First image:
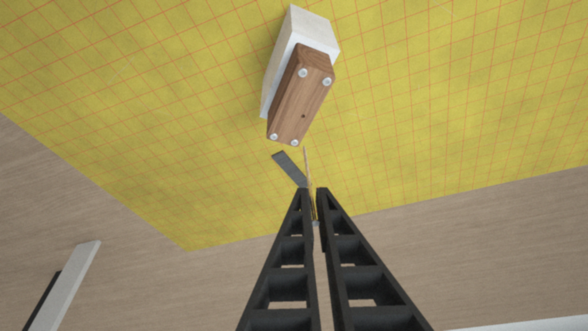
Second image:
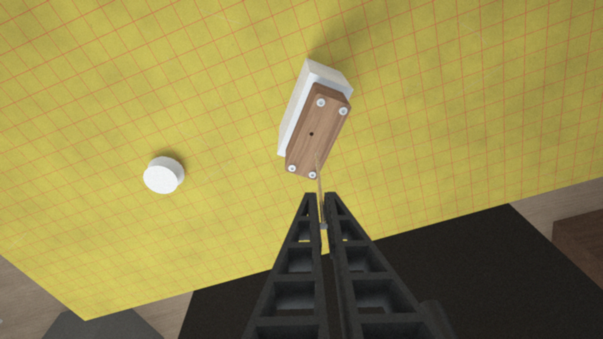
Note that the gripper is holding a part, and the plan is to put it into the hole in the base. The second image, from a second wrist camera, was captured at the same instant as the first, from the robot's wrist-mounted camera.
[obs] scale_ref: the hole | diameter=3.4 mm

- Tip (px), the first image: (303, 145)
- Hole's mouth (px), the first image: (302, 116)
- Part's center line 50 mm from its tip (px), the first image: (311, 196)
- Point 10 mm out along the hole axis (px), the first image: (303, 124)
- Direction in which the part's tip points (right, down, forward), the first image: [-0.05, -0.62, 0.78]
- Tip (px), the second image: (316, 150)
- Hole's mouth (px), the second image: (311, 134)
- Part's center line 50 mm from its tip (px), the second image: (320, 199)
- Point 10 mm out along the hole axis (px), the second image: (312, 139)
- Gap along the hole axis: 33 mm
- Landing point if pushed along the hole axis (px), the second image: (313, 132)
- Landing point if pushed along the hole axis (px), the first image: (301, 118)
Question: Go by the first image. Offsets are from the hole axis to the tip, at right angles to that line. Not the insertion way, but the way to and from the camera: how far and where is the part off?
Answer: 2 mm too far from the camera
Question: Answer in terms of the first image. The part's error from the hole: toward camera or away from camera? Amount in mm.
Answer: Away from camera, 2 mm.
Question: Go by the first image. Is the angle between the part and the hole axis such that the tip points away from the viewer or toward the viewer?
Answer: Away
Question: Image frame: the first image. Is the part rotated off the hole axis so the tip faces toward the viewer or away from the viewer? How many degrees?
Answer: Away, 6°
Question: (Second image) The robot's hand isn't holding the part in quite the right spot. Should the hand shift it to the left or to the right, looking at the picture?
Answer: It should shift it to the left.
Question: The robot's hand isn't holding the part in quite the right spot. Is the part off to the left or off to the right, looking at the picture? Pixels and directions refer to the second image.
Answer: It's off to the right.
